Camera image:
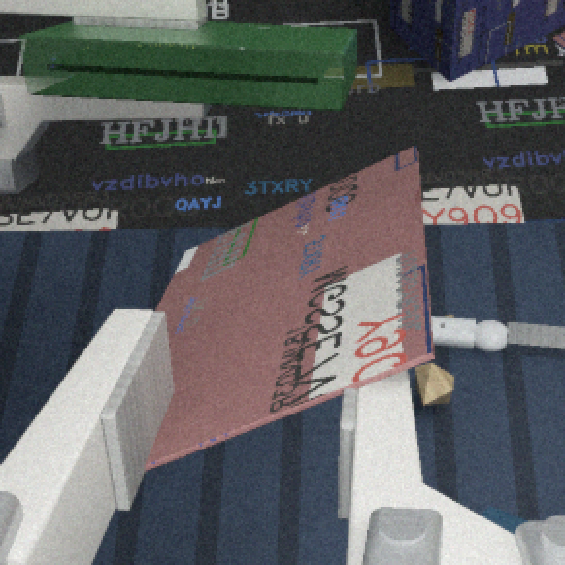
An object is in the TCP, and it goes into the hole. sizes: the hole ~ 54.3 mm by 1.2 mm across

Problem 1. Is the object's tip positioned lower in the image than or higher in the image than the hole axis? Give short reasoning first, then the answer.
Leading end at [297, 201], hole at [182, 74]
Gap along the axis ≈ 3.6 mm
Pushed straight in, it lands at [299, 196]
Its miss has a component of 122.2 px toward the bottom of the picture
Scale that way ≈ 5.08 px/mm
Offset = 122.2 / 5.08 = 24.1 mm
=> lower
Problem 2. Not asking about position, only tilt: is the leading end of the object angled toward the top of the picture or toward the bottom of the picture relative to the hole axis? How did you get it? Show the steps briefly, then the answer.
Leading end at [297, 201]
50 mm back along its center line: [269, 307]
If it were straight, that would be at [259, 288]
The difference has a component of 19.1 px toward the bottom of the picture
At about 5.93 px/mm, that's 19.1 / 5.93 = 3.2 mm
Its back end leans asin(3.2 / 50) = 4° that way, so its leading end points toward the top of the picture
=> up
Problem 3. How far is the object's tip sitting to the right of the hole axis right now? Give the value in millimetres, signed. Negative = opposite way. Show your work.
Leading end at [297, 201], hole at [182, 74]
Gap along the axis ≈ 3.6 mm
Pushed straight in, it lands at [299, 196]
Its miss has a component of 108.1 px right
Scale that way ≈ 4.84 px/mm
Offset = 108.1 / 4.84 = 22.3 mm
=> 22.3
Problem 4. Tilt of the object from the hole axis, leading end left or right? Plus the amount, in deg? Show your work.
Leading end at [297, 201]
50 mm back along its center line: [269, 307]
If it were straight, that would be at [259, 288]
The difference has a component of 8.4 px right
At about 6.24 px/mm, that's 8.4 / 6.24 = 1.3 mm
Its back end leans asin(1.3 / 50) = 1° that way, so its leading end points left
=> left, 1°
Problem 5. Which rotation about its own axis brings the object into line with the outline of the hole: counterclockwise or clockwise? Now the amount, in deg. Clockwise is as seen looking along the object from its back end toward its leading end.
clockwise, 27°
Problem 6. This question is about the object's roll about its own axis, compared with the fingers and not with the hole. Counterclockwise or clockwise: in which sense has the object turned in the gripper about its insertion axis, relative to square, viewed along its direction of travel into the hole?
Counterclockwise
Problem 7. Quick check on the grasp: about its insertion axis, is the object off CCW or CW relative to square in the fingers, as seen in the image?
CCW
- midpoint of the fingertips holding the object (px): [259, 358]
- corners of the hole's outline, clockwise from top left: [51, 63], [313, 77], [313, 84], [52, 70]
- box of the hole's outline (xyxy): [51, 63, 313, 84]
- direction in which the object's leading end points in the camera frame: [0.02, -0.57, 0.82]
